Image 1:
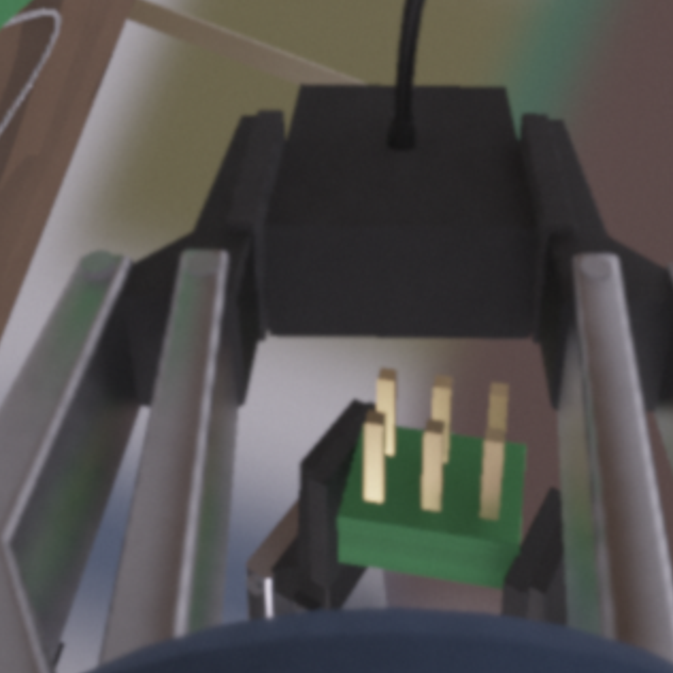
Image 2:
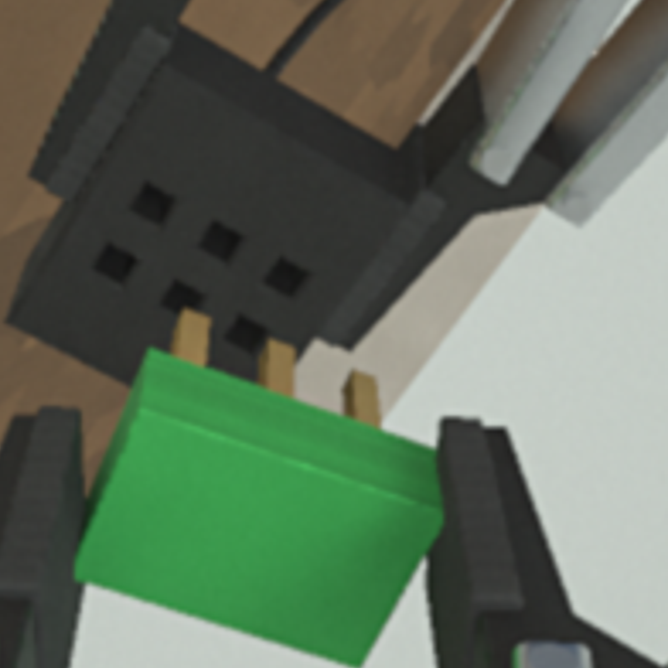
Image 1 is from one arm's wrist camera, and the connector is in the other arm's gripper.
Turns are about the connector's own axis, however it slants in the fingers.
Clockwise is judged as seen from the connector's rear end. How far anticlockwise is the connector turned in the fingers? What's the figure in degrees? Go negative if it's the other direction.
-20.6

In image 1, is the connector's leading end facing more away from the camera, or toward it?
Toward

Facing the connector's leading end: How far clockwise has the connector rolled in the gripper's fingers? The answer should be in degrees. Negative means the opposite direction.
-20.6
